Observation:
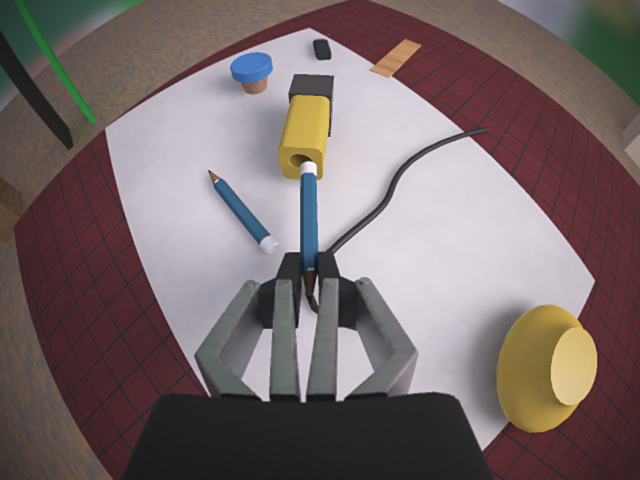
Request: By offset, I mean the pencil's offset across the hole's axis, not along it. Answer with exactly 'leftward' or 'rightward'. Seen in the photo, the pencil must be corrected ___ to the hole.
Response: leftward

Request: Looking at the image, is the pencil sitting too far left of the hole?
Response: No

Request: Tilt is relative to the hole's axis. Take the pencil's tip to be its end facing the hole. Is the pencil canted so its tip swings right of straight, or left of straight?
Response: Left

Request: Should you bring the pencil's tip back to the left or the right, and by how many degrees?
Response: The right, 7°
